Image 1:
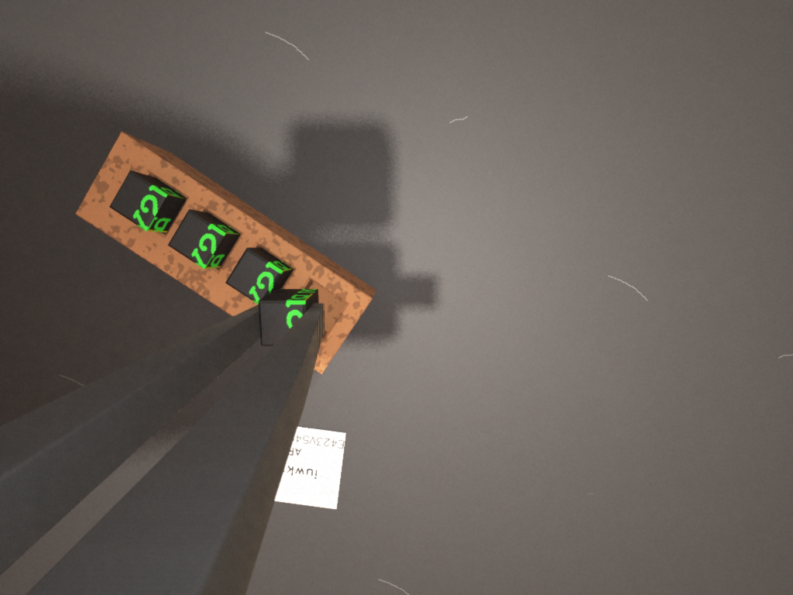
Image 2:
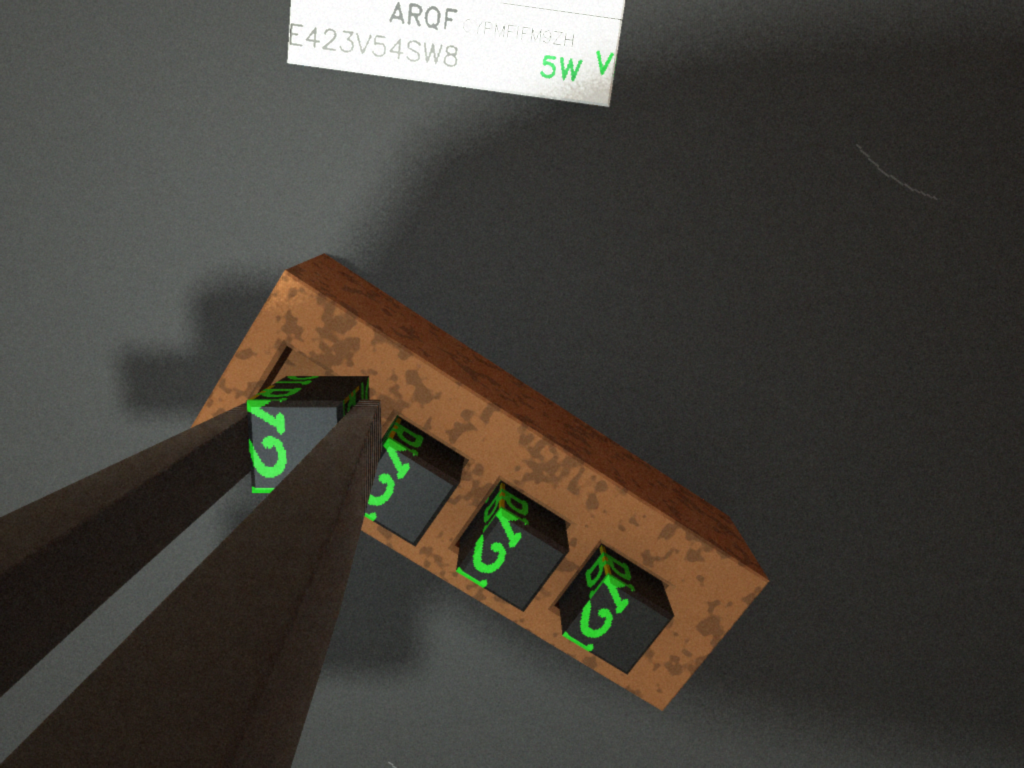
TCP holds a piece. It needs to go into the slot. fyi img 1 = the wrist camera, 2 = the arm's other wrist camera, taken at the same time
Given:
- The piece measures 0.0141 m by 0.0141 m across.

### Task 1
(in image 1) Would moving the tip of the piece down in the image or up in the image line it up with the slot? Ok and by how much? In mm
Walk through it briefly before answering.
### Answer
Tip at [299, 308], slot at [316, 309]
Gap along the axis ≈ 2.3 mm
Pushed straight in, it lands at [300, 307]
Its miss has a component of 2.5 px up in the image
Scale that way ≈ 2.76 px/mm
Offset = 2.5 / 2.76 = 0.9 mm
Answer: down, 0.9 mm

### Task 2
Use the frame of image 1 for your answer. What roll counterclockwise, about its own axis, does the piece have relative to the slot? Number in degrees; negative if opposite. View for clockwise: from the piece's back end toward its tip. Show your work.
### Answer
Across its tip, its midline runs from [298, 290] to [300, 325]
Matched to the slot, that would run from [308, 293] to [290, 322]
So it's rolled about 34° counterclockwise
Answer: 34

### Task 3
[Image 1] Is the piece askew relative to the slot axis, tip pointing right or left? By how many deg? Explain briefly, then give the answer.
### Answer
Tip at [299, 308]
20 mm back along its center line: [284, 322]
If it were straight, that would be at [283, 317]
The difference has a component of 0.5 px right
At about 3.27 px/mm, that's 0.5 / 3.27 = 0.2 mm
Its back end leans asin(0.2 / 20) = 1° that way, so its tip points left
Answer: left, 1 degree

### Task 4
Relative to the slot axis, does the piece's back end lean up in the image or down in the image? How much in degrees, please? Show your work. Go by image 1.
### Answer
Tip at [299, 308]
20 mm back along its center line: [284, 322]
If it were straight, that would be at [283, 317]
The difference has a component of 4.4 px down in the image
At about 3.25 px/mm, that's 4.4 / 3.25 = 1.4 mm
Its back end leans asin(1.4 / 20) = 4° that way, so its tip points up in the image
Answer: down, 4 degrees
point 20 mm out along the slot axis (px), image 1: [303, 319]
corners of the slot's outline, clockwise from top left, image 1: [309, 279], [346, 304], [322, 339], [286, 315]
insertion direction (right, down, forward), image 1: [0.02, -0.12, 0.99]
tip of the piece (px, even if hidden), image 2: [330, 415]
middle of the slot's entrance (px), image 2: [301, 406]
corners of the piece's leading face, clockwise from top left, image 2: [292, 379], [365, 380], [367, 450], [296, 449]
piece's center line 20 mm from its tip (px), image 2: [299, 444]
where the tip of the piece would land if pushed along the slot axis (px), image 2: [333, 411]
